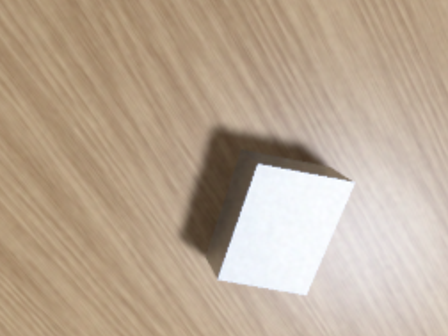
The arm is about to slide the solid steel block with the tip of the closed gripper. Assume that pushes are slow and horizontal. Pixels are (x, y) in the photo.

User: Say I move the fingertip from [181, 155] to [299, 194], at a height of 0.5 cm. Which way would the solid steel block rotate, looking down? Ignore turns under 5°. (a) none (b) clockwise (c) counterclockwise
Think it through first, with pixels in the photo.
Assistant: In the photo, it goes mostly right.
The center of mass is at [274, 223]. Projected to the push's height, it's at [269, 218].
The push's line passes above the center of mass.
Pushing right, above the center of mass, turns it clockwise.
Answer: b
